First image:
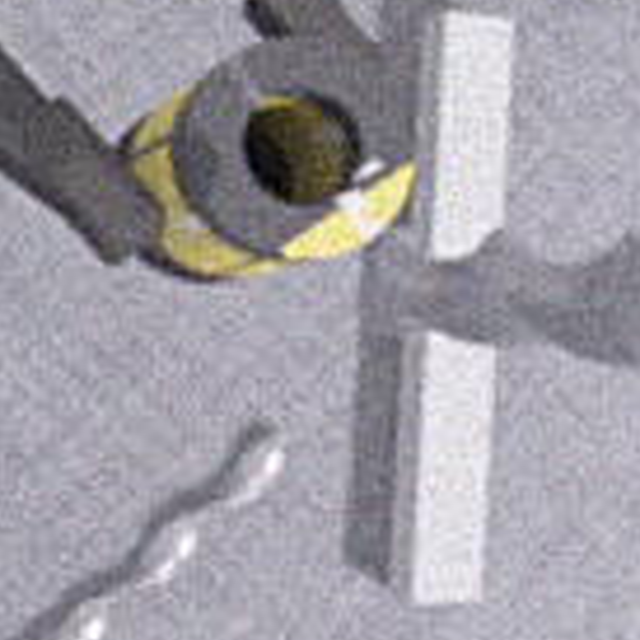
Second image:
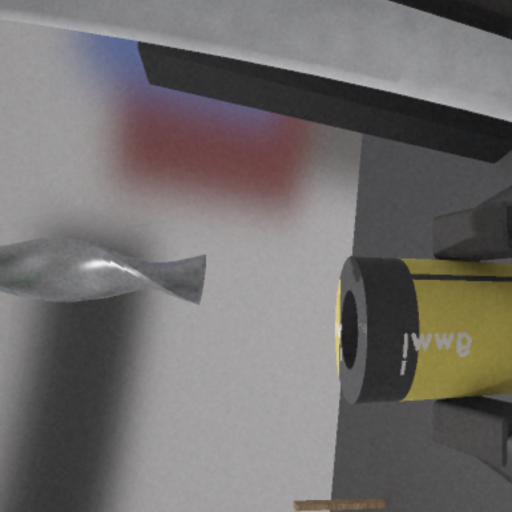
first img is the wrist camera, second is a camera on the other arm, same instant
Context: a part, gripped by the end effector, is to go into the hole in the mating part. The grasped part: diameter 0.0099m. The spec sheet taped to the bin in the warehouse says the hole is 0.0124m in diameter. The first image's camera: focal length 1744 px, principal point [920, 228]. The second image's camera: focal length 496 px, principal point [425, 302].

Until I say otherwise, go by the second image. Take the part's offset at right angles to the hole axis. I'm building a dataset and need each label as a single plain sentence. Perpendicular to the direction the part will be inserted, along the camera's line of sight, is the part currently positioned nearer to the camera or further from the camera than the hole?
It is positioned further from the camera.
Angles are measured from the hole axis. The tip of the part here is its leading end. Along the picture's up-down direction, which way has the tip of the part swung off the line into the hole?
Downward
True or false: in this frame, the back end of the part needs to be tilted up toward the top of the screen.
False
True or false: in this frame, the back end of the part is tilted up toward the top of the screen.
True
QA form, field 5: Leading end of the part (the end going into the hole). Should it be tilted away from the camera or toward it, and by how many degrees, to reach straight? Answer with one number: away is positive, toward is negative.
4.1°
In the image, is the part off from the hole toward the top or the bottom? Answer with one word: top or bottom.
top
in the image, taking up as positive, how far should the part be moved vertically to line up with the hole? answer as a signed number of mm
-8.0 mm
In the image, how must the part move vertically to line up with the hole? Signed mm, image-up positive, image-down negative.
-8.0 mm
